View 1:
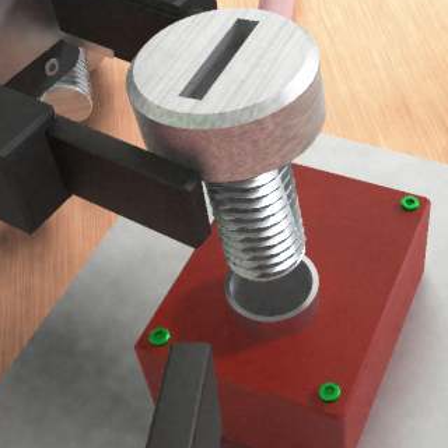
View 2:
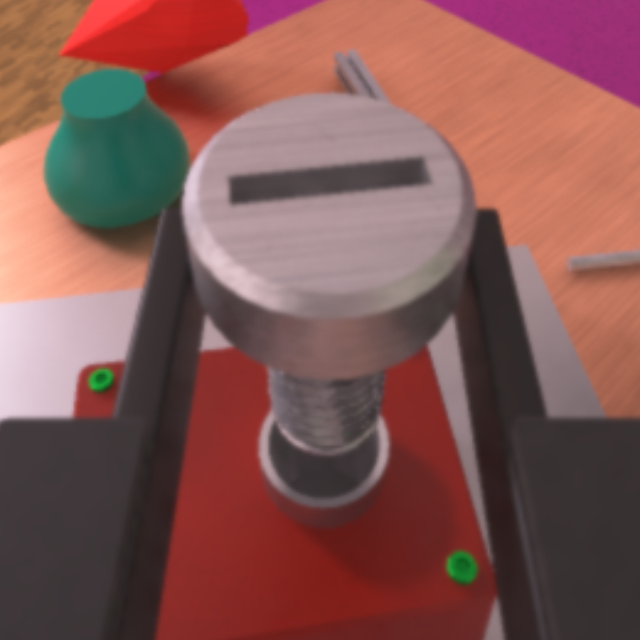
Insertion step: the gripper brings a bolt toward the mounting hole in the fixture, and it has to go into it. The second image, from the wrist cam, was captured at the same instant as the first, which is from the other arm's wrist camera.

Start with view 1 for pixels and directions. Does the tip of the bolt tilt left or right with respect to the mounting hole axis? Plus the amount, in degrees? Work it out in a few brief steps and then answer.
Tip at [266, 251]
50 mm back along its center line: [228, 89]
If it were straight, that would be at [247, 93]
The difference has a component of 18.6 px left
At about 5.05 px/mm, that's 18.6 / 5.05 = 3.7 mm
Its rear end leans asin(3.7 / 50) = 4° that way, so its tip points right
Final answer: Right, 4 deg

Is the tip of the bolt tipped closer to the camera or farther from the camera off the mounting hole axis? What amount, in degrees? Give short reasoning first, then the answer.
If it were straight, the bolt would be seen about 39° from end-on
It's seen about 42° from end-on
Its rear end leans 42 - 39 = 3° farther from the camera, so its tip points closer to the camera
Final answer: Closer, 3 deg

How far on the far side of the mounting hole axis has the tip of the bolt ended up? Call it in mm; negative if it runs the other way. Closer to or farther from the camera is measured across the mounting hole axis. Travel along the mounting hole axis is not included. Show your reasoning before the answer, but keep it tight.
View 1: tip at [266, 251], mounting hole at [271, 282]
View 2: tip at [326, 401], mounting hole at [324, 441]
Let g be the gap along the axis, d the offset away from view 1's camera, and s the offset to the right in view 1
s ≈ -0.4 mm
In view 1 it looks 7.6 mm out along the axis: 0.6 g + 0.8 d = 7.6
In view 2 it looks 6.4 mm out along the axis: 0.49 g - 0.52 d + 0.7 s = 6.4
Solving: g = 13.2 mm, d = -0.4 mm
Final answer: -0.4
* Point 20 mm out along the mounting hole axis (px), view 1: [265, 231]
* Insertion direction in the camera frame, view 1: [0.00, 0.67, 0.74]
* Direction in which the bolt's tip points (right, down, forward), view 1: [0.08, 0.70, 0.71]
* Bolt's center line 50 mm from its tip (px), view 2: [329, 219]
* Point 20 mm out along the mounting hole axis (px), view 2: [323, 378]
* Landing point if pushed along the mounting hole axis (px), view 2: [327, 441]
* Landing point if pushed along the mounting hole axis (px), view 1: [270, 283]
